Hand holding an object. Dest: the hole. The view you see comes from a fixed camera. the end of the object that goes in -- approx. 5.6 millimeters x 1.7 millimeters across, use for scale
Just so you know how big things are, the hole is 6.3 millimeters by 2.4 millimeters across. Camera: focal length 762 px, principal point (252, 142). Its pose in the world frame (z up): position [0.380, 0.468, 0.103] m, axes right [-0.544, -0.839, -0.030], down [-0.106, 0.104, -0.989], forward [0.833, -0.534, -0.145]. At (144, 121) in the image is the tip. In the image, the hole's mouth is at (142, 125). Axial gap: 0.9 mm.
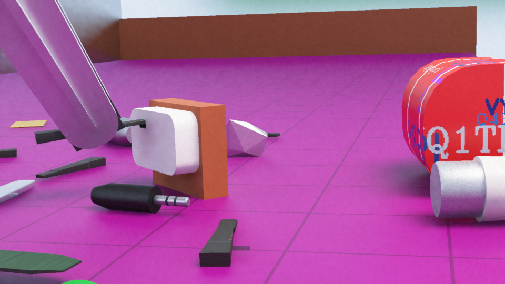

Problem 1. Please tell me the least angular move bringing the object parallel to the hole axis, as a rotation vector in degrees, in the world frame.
[5, 0, 14]

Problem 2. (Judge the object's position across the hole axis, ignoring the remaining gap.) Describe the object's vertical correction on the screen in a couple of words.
Move it down

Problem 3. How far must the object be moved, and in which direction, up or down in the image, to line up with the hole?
2 mm down

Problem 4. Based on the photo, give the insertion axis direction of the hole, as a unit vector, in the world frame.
[0.00, -1.00, 0.00]

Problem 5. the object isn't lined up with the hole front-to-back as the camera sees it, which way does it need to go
back, away from the camera

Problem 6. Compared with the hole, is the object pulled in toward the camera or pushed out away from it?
Pulled in

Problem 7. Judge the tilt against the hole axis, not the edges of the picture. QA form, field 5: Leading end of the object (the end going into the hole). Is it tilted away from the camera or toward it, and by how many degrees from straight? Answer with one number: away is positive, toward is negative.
-15°

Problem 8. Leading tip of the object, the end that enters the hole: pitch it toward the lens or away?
Away

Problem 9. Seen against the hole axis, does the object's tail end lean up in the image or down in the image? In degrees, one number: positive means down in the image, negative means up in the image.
3

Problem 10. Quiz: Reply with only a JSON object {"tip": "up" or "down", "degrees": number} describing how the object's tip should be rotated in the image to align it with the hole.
{"tip": "down", "degrees": 3}

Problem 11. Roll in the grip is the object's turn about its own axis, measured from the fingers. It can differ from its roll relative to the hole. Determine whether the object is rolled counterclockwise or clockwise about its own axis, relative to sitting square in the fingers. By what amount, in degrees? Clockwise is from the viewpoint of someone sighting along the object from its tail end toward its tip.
Unclear from this view: somewhere between 12° counterclockwise and 46° counterclockwise. A closer look or another angle would help.

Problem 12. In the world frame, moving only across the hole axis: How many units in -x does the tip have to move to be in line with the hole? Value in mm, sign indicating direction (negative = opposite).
-4

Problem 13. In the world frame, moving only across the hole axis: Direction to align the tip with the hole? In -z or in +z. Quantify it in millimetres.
-z, 2 mm

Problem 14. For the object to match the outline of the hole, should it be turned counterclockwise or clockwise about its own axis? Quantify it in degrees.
Can't tell exactly from this view: somewhere between 15° clockwise and 19° counterclockwise. A closer look or another angle would help.

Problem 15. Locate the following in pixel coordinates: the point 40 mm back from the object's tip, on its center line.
(44, 136)

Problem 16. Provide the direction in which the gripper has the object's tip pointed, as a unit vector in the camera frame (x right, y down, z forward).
[0.94, -0.16, 0.30]

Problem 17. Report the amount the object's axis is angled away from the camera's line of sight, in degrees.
81°

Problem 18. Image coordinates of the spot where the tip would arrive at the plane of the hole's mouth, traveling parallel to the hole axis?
(146, 121)
